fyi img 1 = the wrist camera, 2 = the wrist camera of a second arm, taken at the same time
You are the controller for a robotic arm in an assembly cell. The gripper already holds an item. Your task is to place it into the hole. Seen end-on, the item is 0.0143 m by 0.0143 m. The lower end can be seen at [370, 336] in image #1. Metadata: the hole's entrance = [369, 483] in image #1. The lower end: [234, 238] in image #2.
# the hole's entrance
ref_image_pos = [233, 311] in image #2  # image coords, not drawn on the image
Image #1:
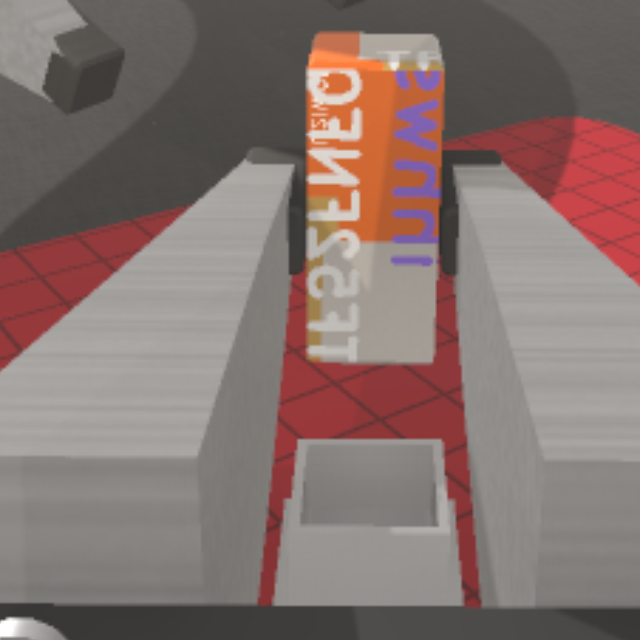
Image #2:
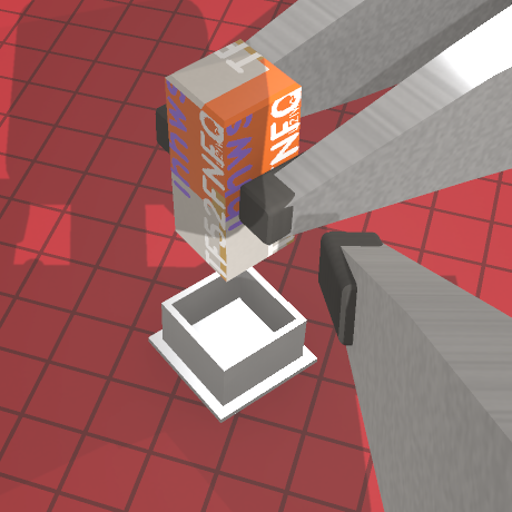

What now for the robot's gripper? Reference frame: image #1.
It's lined up and straight, so push it straight in.
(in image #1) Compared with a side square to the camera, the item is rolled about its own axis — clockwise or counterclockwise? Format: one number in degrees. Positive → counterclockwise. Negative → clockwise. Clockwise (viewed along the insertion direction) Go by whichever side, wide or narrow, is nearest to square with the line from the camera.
0
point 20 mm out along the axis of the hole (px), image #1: [370, 341]
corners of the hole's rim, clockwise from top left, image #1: [307, 444], [432, 445], [438, 526], [299, 525]
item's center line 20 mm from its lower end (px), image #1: [373, 178]
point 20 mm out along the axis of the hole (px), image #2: [236, 238]
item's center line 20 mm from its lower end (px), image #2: [233, 154]
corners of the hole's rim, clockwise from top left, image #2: [171, 304], [240, 264], [296, 318], [225, 362]
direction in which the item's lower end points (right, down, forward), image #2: [0.06, 0.68, 0.73]
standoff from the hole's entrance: 20.4 mm
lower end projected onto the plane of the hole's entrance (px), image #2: [231, 312]
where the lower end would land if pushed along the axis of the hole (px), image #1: [369, 480]
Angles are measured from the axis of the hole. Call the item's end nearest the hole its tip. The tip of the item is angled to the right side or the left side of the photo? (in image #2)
It is angled to the right side.
